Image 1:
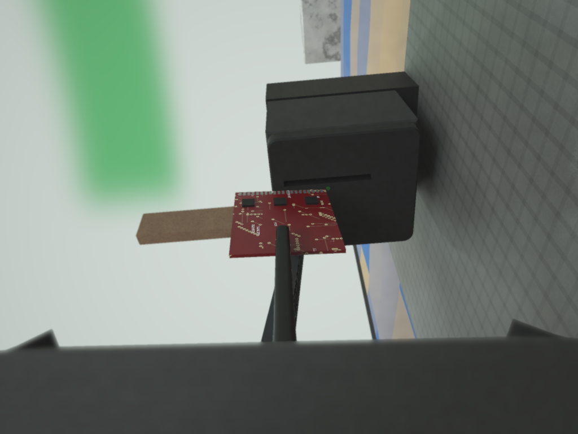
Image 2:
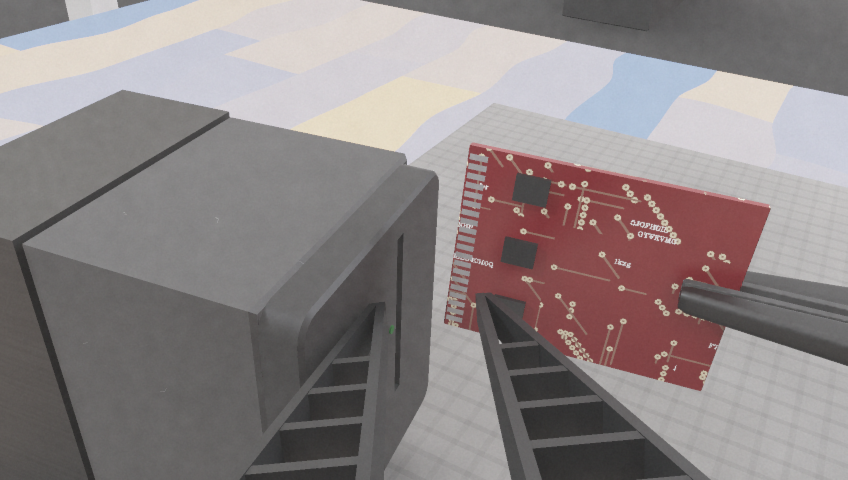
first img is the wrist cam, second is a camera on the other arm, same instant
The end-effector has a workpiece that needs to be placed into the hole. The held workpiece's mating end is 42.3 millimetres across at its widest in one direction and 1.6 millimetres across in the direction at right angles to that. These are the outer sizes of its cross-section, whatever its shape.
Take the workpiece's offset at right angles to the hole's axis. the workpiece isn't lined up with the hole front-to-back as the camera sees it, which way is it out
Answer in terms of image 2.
forward, toward the camera
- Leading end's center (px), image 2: (456, 238)
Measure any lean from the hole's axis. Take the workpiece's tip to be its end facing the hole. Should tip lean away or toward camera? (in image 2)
away
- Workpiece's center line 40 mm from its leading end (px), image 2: (652, 285)
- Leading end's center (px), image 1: (280, 192)
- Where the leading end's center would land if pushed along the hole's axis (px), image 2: (404, 225)
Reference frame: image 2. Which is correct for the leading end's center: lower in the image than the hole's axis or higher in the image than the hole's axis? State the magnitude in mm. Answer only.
Higher, 19.8 mm
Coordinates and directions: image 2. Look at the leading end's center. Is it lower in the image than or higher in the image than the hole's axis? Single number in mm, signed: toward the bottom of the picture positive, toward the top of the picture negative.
-19.8
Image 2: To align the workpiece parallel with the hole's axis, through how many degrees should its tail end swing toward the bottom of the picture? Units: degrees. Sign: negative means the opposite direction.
0
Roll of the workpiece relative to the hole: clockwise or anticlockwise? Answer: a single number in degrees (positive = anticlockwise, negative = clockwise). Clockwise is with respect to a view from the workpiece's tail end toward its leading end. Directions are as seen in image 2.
-4
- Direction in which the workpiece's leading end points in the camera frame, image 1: [-0.07, -0.45, 0.89]
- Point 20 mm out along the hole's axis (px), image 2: (482, 341)
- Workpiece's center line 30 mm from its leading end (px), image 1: (284, 221)
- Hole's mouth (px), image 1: (327, 180)
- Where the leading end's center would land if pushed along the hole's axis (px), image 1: (280, 180)
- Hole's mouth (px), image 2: (398, 318)
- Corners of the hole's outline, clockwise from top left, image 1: (283, 181), (372, 173), (372, 179), (284, 186)
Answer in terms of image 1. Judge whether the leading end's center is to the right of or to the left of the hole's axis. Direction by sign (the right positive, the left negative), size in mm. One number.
-23.3
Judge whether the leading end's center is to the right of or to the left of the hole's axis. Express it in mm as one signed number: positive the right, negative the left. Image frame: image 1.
-23.3
